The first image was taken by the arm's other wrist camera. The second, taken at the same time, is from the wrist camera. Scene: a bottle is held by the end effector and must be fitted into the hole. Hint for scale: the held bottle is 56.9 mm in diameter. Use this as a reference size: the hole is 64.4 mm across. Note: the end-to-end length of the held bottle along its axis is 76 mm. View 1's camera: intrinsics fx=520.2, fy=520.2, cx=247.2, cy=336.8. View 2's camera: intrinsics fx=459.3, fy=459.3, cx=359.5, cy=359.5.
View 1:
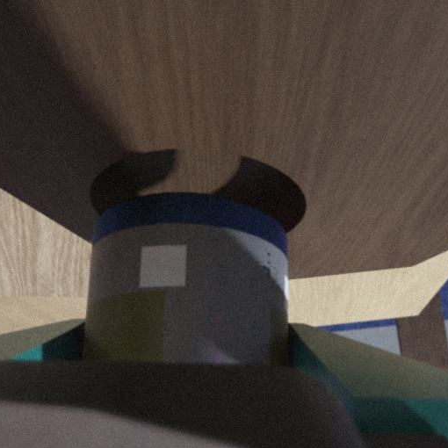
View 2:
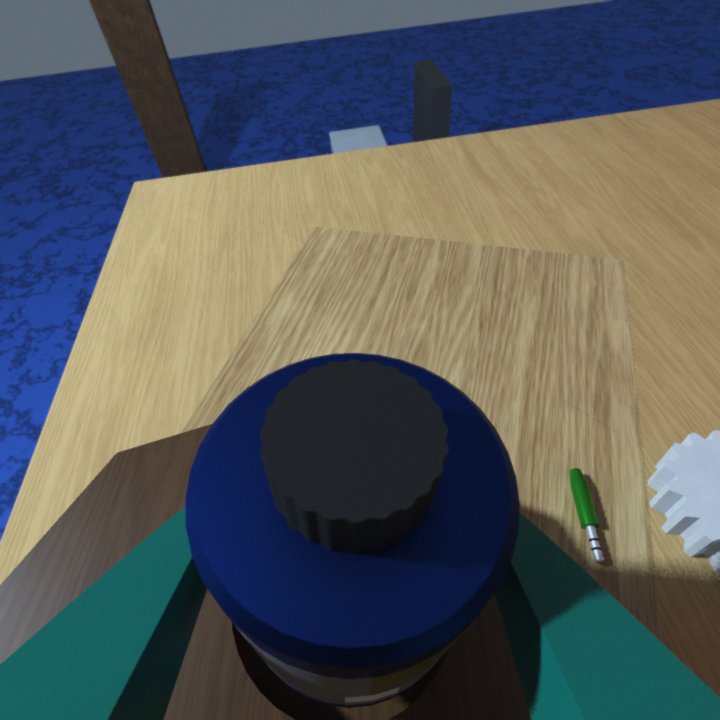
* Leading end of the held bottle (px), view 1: (192, 235)
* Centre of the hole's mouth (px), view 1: (200, 209)
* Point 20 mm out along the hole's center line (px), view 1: (197, 272)
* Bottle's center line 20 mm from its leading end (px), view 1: (189, 299)
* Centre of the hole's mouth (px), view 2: (344, 588)
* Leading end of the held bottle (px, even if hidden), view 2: (351, 579)
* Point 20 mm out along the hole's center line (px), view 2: (343, 565)
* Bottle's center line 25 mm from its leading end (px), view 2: (352, 547)
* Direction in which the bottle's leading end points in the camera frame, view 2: [-0.02, 0.66, 0.75]
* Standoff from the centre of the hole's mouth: 8 mm
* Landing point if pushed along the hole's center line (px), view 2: (351, 588)
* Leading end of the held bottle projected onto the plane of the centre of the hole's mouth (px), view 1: (193, 209)

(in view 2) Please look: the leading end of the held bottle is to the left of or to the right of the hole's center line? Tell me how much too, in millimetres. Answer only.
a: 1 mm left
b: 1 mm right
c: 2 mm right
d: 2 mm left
c

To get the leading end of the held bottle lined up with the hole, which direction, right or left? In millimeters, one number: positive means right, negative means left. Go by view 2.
-2
